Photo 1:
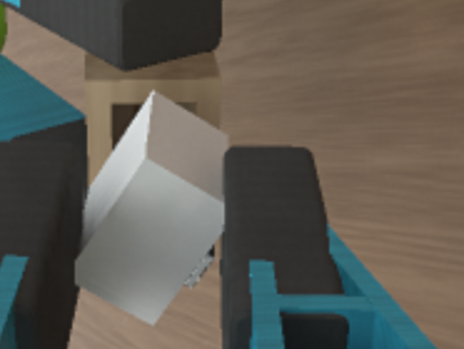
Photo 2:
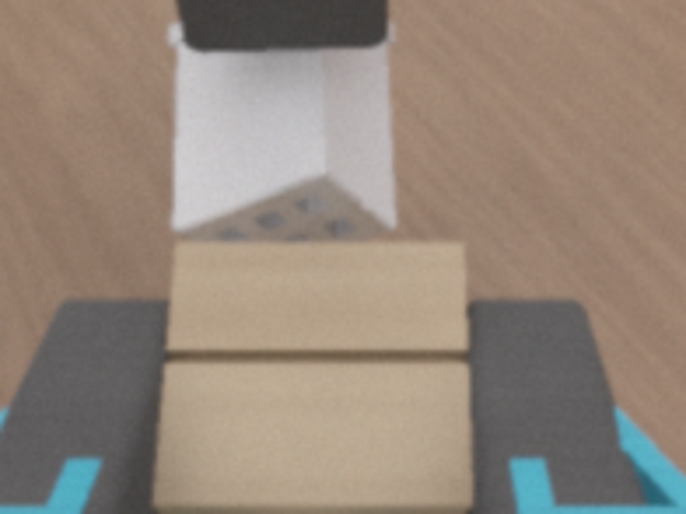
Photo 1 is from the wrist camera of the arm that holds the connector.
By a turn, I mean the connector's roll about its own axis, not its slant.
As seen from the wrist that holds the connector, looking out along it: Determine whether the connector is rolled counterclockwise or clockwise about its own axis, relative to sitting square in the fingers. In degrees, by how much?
clockwise, 32°
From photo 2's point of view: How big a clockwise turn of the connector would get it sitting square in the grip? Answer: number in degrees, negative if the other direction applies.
32
